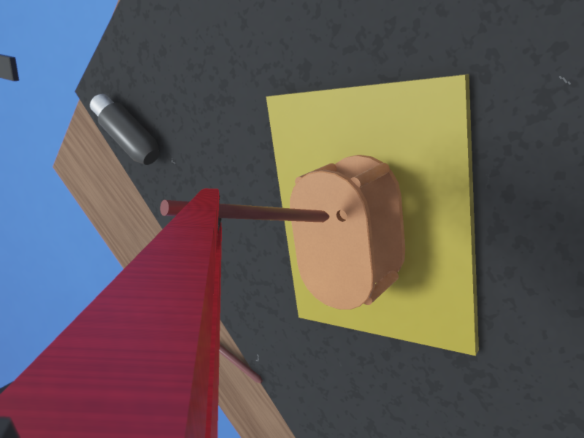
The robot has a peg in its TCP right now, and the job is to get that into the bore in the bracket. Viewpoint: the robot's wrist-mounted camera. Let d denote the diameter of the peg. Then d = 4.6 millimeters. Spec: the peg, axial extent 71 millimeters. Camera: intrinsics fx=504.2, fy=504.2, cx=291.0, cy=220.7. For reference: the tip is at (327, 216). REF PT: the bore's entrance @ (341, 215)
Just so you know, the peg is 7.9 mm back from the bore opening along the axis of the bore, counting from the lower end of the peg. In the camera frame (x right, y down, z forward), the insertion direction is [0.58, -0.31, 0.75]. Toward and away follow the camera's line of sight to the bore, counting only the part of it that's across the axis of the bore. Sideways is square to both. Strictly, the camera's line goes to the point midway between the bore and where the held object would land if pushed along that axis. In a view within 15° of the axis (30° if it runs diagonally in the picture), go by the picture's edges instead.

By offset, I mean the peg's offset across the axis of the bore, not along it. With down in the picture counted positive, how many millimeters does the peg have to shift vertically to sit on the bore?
3 mm
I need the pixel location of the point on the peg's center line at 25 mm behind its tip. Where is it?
(280, 214)
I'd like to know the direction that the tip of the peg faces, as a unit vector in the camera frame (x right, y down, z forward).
[0.71, 0.03, 0.70]
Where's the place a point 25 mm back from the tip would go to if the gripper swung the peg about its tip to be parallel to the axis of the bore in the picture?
(289, 238)
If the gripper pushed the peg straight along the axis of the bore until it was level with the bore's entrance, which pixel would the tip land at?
(337, 210)
